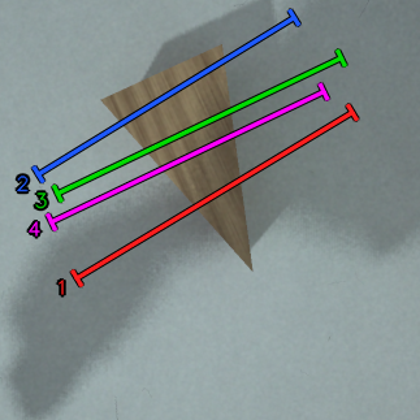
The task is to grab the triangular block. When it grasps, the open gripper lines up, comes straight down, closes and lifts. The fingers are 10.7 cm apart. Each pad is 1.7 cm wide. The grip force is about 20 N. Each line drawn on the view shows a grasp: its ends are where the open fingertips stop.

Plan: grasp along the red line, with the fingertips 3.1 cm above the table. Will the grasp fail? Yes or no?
No
